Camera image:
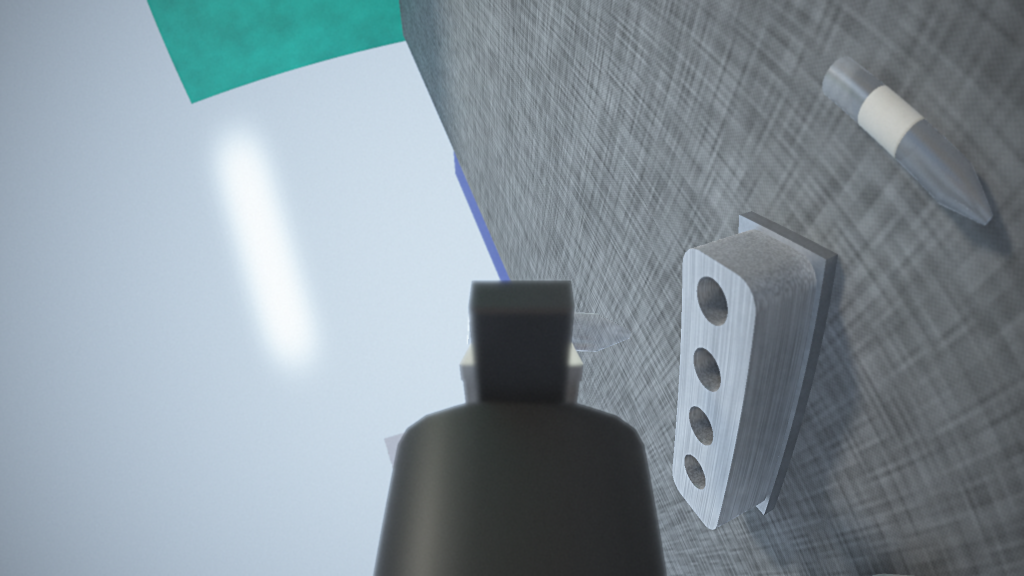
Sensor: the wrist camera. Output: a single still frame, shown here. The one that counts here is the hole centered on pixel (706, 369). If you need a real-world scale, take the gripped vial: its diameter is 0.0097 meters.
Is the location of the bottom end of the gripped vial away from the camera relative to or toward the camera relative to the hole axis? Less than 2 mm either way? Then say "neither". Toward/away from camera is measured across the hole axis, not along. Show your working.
Leading end at (628, 334), hole at (706, 369)
Gap along the axis ≈ 17.5 mm
Pushed straight in, it lands at (684, 313)
Its miss has a component of 0.8 px away from the camera
Scale that way ≈ 1.81 px/mm
Offset = 0.8 / 1.81 = 0.4 mm
Final answer: neither

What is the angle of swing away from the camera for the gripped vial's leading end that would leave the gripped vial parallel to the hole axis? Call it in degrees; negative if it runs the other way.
1

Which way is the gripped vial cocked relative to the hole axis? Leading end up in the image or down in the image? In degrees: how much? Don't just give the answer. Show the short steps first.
Leading end at (628, 334)
30 mm back along its center line: (513, 328)
If it were straight, that would be at (519, 371)
The difference has a component of 43.4 px up in the image
At about 4.07 px/mm, that's 43.4 / 4.07 = 10.7 mm
Its back end leans asin(10.7 / 30) = 21° that way, so its leading end points down in the image
Final answer: Down, 21°

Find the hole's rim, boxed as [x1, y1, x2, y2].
[693, 347, 720, 391]

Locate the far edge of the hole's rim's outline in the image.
(696, 372)

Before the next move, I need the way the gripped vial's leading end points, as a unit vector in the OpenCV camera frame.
[0.99, 0.06, 0.10]
